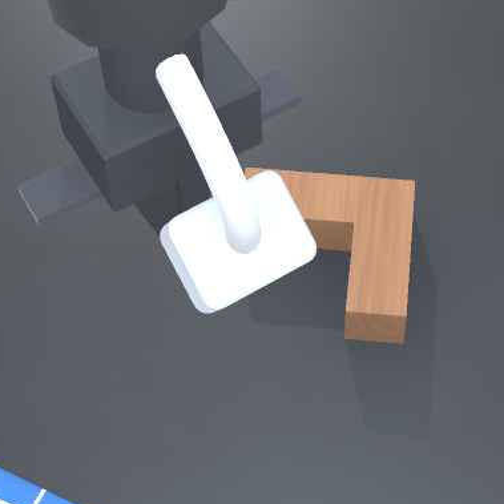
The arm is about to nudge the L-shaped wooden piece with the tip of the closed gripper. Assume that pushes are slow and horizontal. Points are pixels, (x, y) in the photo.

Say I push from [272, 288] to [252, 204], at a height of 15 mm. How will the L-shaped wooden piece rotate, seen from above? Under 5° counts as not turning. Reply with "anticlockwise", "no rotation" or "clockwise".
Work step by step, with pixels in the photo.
In the photo, it goes mostly up.
The center of mass is at [345, 237].
The push's line passes left of the center of mass.
Pushing up, left of the center of mass, turns it clockwise.
Answer: clockwise
